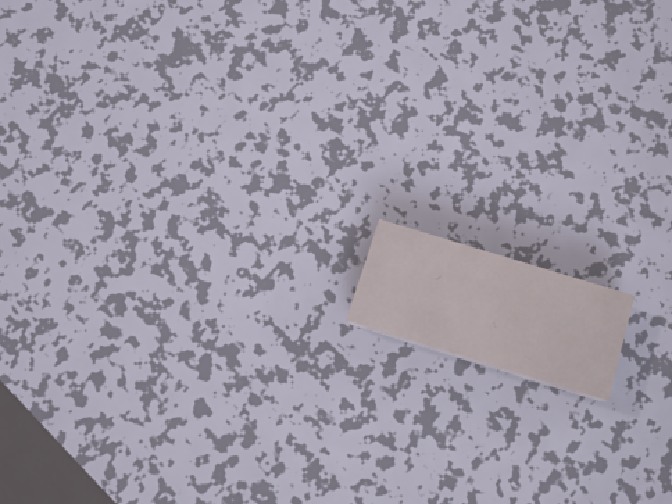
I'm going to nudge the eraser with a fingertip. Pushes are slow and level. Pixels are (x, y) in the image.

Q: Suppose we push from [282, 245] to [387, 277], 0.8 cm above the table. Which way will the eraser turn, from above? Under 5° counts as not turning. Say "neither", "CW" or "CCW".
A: neither
